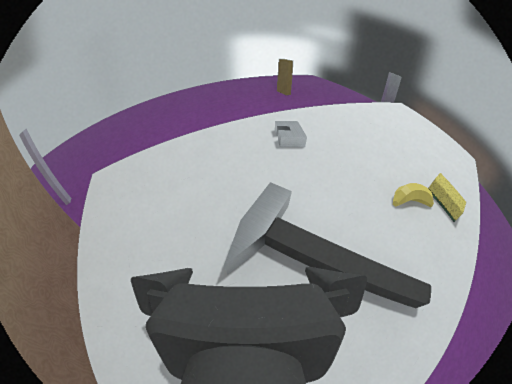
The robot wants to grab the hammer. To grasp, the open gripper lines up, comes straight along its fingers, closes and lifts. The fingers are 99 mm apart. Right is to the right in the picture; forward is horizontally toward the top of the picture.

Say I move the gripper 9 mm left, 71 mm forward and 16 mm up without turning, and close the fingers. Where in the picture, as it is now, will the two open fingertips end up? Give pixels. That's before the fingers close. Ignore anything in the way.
(192, 197) and (289, 196)

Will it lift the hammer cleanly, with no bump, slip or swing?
No

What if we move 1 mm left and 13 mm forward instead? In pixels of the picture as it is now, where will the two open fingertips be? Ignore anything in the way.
(193, 257) and (302, 256)

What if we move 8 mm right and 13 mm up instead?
(196, 266) and (317, 264)
